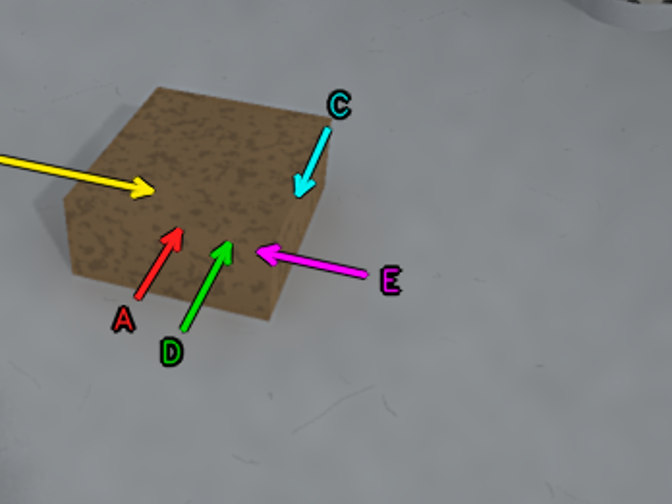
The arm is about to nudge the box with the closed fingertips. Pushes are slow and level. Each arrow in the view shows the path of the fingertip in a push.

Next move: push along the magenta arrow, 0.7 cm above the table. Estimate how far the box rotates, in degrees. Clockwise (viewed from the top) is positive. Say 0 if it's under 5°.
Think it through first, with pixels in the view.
The push goes from (364, 274) to (260, 251).
In the view, it goes mostly left.
The center of mass is at (208, 192). Projected to the push's height, it's at (207, 211).
The push's line passes below the center of mass.
Pushing left, below the center of mass, turns it clockwise.
Answer: 8
